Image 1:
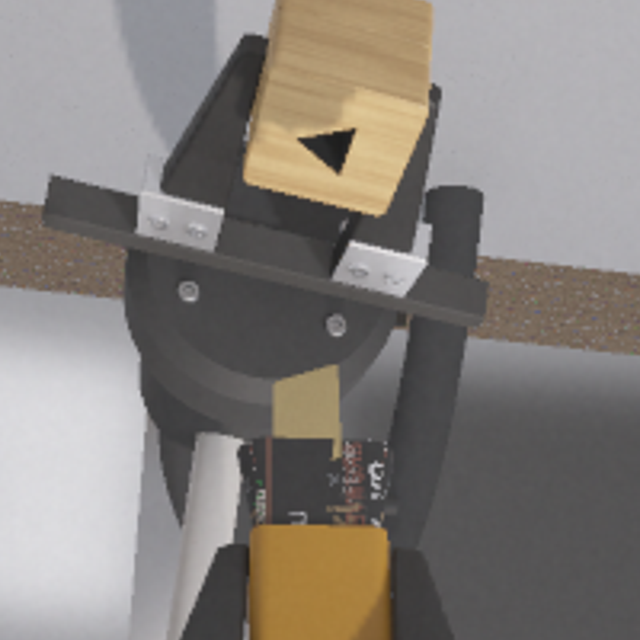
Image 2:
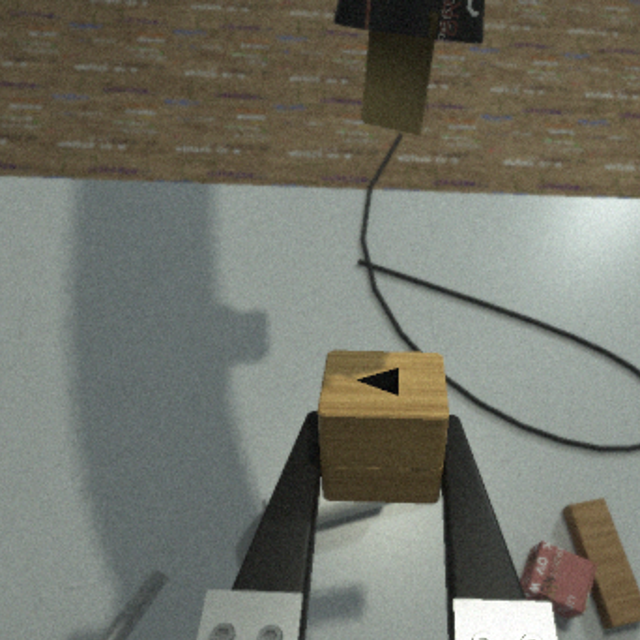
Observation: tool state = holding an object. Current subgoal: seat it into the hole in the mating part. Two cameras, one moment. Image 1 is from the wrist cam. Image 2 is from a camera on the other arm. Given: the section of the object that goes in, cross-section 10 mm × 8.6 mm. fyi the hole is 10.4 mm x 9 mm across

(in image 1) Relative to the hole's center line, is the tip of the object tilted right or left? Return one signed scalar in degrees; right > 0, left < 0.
-6

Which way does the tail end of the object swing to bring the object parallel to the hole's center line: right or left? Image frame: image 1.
Left

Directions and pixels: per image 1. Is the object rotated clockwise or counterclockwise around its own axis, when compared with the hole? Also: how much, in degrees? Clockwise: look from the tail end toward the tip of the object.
9° counterclockwise

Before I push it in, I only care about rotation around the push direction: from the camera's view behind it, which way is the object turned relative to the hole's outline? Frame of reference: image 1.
Counterclockwise

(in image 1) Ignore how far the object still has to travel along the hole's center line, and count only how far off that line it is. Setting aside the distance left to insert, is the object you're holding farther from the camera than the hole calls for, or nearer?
Nearer

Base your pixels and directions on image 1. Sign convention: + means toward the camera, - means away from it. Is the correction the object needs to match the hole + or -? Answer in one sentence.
The correction is -.
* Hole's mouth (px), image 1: x=330, y=148
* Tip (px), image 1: x=313, y=383
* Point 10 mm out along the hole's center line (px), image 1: x=325, y=195
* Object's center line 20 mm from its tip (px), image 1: x=316, y=506
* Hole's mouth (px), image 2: x=384, y=380
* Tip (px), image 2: x=396, y=126
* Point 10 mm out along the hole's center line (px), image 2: x=385, y=338
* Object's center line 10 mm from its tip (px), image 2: x=406, y=50
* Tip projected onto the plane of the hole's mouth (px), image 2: x=388, y=376
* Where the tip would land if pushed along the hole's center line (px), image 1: x=338, y=142
